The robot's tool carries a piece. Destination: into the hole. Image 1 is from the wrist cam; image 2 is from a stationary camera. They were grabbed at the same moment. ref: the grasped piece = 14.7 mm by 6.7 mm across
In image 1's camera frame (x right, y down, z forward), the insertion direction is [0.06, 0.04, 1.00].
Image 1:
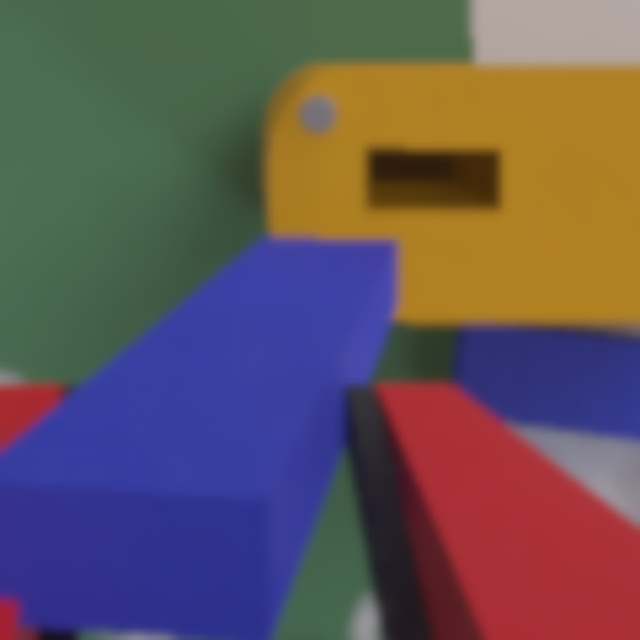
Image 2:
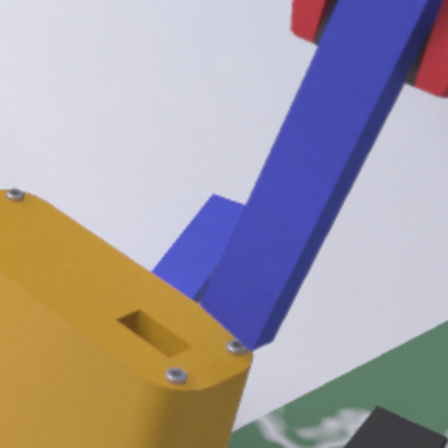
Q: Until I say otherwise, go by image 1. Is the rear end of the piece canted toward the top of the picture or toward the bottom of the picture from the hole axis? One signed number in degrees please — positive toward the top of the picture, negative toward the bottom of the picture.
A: 0
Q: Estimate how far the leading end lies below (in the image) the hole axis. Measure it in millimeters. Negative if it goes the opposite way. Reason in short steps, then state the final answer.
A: Leading end at [330, 269], hole at [433, 179]
Gap along the axis ≈ 6.7 mm
Pushed straight in, it lands at [326, 261]
Its miss has a component of 82.3 px toward the bottom of the picture
Scale that way ≈ 8.81 px/mm
Offset = 82.3 / 8.81 = 9.3 mm
Final answer: 9.3
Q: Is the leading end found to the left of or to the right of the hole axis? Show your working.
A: Leading end at [330, 269], hole at [433, 179]
Gap along the axis ≈ 6.7 mm
Pushed straight in, it lands at [326, 261]
Its miss has a component of 106.9 px to the left
Scale that way ≈ 8.83 px/mm
Offset = 106.9 / 8.83 = 12.1 mm
Final answer: Left
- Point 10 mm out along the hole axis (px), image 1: [444, 187]
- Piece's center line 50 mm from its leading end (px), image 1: [261, 361]
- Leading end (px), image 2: [236, 323]
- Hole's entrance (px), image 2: [154, 333]
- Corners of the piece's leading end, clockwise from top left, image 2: [199, 305], [221, 295], [273, 341], [251, 352]
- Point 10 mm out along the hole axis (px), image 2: [163, 293]
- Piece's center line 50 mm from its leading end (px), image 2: [332, 124]
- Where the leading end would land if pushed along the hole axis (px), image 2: [228, 349]
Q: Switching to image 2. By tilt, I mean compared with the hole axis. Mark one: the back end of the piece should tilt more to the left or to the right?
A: left
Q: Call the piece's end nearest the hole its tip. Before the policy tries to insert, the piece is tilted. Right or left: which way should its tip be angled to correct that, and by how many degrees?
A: Right, 8 degrees
